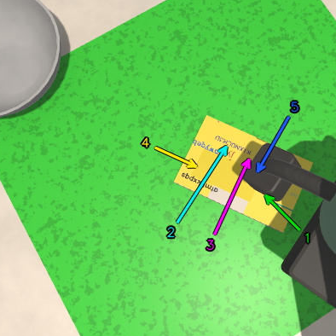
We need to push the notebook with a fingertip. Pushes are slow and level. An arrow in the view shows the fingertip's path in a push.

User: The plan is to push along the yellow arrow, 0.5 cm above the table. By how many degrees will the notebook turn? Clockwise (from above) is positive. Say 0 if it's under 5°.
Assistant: 0
